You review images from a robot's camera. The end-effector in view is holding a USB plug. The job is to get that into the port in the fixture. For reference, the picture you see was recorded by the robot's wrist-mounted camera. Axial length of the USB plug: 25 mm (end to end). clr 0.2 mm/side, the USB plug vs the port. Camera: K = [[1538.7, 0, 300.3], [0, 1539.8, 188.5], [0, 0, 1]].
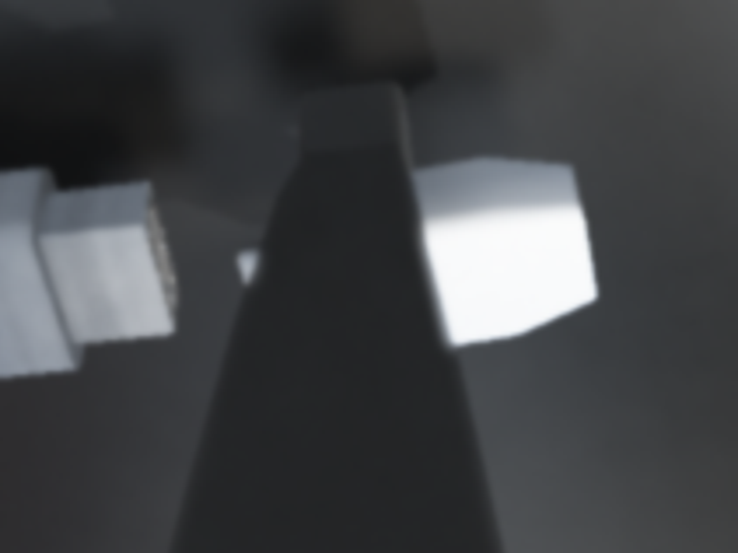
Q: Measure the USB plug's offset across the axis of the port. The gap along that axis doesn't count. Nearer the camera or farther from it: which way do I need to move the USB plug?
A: Farther from it.
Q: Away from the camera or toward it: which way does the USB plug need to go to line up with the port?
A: away
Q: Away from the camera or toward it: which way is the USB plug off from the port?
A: toward
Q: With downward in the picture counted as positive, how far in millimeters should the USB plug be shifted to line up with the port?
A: -3.1 mm
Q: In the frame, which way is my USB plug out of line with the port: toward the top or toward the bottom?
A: bottom
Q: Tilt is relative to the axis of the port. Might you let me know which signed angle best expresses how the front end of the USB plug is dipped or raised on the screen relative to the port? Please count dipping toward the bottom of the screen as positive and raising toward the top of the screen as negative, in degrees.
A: +4°
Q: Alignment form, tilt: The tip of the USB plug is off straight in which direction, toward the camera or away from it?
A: The tip is off straight by 3° away from the camera.
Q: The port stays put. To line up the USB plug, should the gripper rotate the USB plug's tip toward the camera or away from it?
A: Rotate the tip 3° toward the camera.
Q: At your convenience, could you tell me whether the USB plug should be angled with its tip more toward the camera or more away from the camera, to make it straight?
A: Toward
